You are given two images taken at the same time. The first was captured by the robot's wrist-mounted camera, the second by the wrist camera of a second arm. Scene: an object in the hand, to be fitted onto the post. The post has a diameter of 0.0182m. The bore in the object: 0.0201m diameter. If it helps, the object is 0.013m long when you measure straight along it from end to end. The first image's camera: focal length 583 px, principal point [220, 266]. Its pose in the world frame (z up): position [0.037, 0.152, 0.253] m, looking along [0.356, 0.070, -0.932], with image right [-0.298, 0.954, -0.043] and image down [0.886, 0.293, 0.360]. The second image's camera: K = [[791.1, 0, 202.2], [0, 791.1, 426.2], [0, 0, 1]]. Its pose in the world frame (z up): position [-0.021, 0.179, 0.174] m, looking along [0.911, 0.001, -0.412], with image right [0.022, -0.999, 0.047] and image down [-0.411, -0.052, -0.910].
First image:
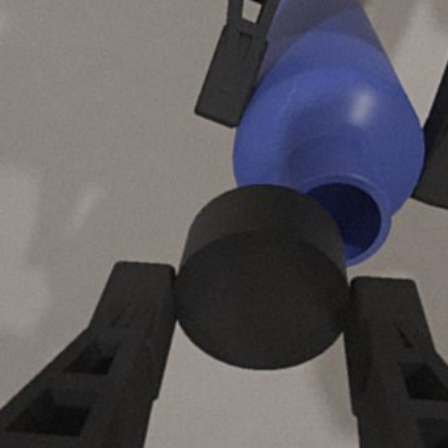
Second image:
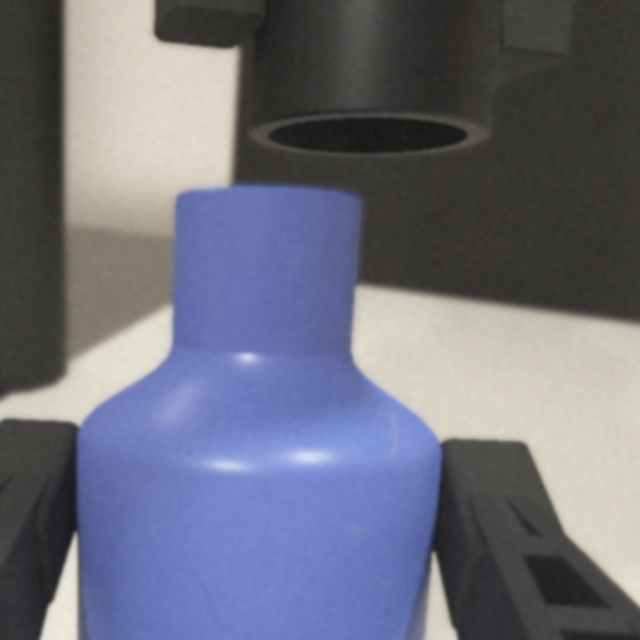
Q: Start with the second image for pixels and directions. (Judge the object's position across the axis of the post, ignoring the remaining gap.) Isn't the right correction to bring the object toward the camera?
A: Yes

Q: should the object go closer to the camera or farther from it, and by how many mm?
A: closer to the camera, 6.1 mm

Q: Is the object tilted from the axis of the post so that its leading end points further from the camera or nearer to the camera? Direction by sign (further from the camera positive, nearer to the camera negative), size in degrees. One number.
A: 0

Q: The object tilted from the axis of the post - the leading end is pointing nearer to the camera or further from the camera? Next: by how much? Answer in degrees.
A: 0°
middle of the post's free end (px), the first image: [334, 224]
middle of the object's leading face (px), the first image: [263, 253]
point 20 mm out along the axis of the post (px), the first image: [343, 301]
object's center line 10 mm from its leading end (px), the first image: [261, 292]
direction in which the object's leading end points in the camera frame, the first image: [0.10, -0.57, 0.82]
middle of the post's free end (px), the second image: [267, 197]
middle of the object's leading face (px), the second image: [365, 137]
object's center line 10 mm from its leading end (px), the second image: [372, 33]
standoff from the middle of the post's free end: 6.7 mm
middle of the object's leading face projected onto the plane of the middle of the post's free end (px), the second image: [361, 205]
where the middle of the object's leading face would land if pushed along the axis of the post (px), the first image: [264, 230]
